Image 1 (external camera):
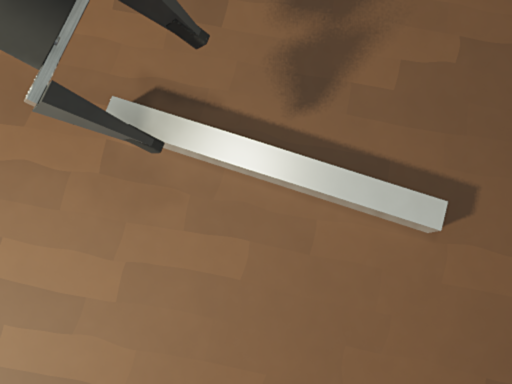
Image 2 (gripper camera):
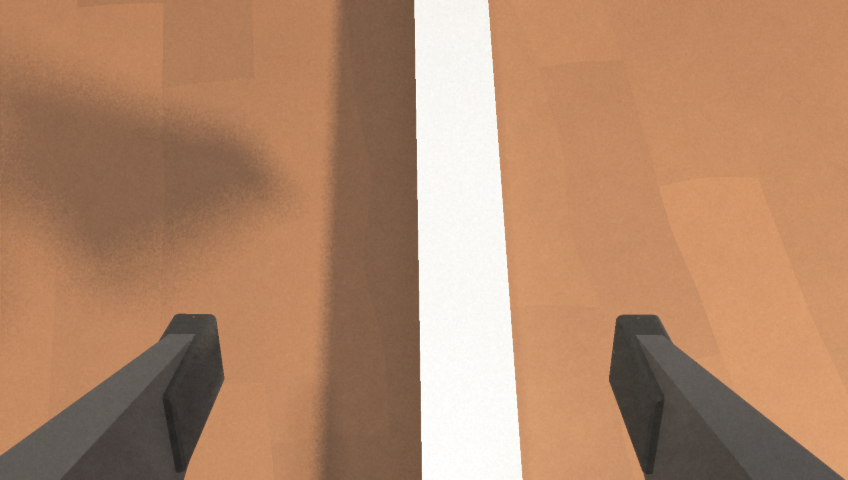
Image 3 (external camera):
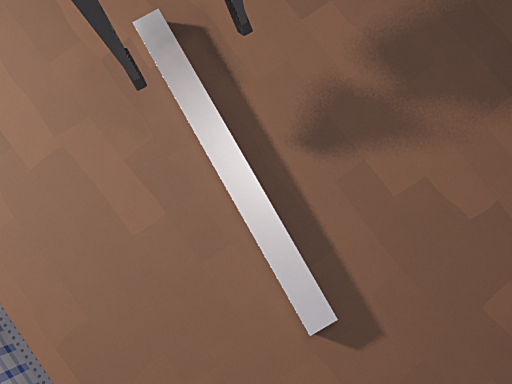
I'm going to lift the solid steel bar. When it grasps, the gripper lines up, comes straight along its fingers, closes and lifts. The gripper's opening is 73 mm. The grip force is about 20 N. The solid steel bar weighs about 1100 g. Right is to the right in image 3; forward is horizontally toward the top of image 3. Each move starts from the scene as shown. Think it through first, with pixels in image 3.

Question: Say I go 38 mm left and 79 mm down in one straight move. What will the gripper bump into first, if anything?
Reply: Path of the gripper's tip: (193, 58) to (160, 95)
Height above the table: 70 mm to -9 mm
After 73 mm, a finger hits the table at (203, 66).
Answer: The table

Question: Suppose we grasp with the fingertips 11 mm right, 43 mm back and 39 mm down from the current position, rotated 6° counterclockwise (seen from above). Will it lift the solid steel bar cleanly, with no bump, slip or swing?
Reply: Open fingertips: (173, 161) and (253, 106)
Their height above the table: 31 mm
Way in: clear.
Between the pads: nothing. They close 5 mm to the side of it.
Answer: No

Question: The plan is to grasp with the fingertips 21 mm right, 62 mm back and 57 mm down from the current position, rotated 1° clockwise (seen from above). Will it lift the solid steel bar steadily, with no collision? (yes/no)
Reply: Open fingertips: (187, 184) and (270, 142)
Their height above the table: 13 mm
Way in: clear.
The fingers overlap it by 21 mm from their tips.
Width at the pads: 24 mm
Once gripped, the pads press on it head-on.
Weight: about 1100 g
Center of mass: (231, 167)
The pads can hold that.
Answer: yes

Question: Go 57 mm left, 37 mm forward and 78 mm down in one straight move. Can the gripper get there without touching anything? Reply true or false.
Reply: Path of the gripper's tip: (193, 58) to (139, 53)
Height above the table: 70 mm to -8 mm
After 87 mm, a finger hits the table at (185, 30).
Answer: false

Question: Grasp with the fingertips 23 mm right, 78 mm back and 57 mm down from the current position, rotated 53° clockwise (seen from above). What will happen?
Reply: Open fingertips: (189, 163) and (274, 201)
Their height above the table: 13 mm
Way in: a finger hits the solid steel bar at (194, 132).
Answer: A finger hits the solid steel bar on the way in.

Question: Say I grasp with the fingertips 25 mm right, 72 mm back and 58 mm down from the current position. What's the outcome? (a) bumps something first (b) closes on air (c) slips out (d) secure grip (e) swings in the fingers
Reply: Open fingertips: (192, 196) and (274, 153)
Their height above the table: 11 mm
Way in: clear.
The fingers overlap it by 24 mm from their tips.
Width at the pads: 23 mm
Once gripped, the pads press on it head-on.
Weight: about 1100 g
Center of mass: (231, 167)
The pads can hold that.
Answer: d
